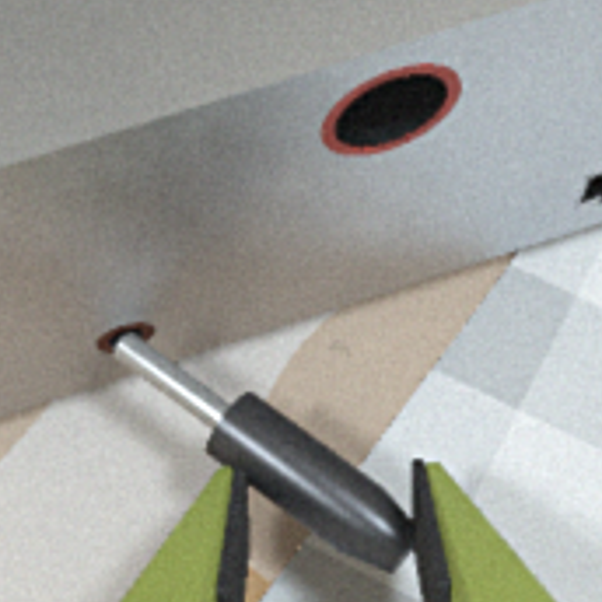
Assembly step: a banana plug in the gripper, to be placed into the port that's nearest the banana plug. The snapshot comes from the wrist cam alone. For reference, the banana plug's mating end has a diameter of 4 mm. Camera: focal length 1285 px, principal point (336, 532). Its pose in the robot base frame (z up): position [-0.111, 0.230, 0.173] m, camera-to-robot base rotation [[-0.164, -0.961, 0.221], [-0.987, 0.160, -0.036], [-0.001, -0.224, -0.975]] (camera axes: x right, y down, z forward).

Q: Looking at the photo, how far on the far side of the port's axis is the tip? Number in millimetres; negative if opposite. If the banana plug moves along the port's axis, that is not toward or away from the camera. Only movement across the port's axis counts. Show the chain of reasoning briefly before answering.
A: Tip at (121, 343), port at (125, 337)
Gap along the axis ≈ 0.9 mm
Pushed straight in, it lands at (119, 336)
Its miss has a component of 2.8 px toward the camera
Scale that way ≈ 3.11 px/mm
Offset = 2.8 / 3.11 = 0.9 mm
Answer: -0.9
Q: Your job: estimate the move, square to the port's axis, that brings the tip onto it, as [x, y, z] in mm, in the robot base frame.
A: [0.1, -0.7, -0.9]
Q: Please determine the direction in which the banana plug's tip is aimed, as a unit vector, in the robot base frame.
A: [0.73, 0.68, -0.02]
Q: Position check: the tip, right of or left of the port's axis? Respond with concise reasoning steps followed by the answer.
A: Tip at (121, 343), port at (125, 337)
Gap along the axis ≈ 0.9 mm
Pushed straight in, it lands at (119, 336)
Its miss has a component of 6.1 px left
Scale that way ≈ 7.77 px/mm
Offset = 6.1 / 7.77 = 0.8 mm
Answer: Left
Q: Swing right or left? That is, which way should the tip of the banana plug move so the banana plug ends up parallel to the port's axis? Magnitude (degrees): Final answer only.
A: 33 deg right
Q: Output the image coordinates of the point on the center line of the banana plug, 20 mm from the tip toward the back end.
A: (242, 432)
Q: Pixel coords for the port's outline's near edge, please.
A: (123, 330)
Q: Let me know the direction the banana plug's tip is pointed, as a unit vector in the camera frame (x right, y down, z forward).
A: [-0.79, -0.59, 0.16]
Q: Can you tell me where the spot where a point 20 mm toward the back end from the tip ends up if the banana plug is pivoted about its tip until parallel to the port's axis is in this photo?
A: (167, 484)
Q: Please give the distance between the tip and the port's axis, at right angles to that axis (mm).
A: 1.2
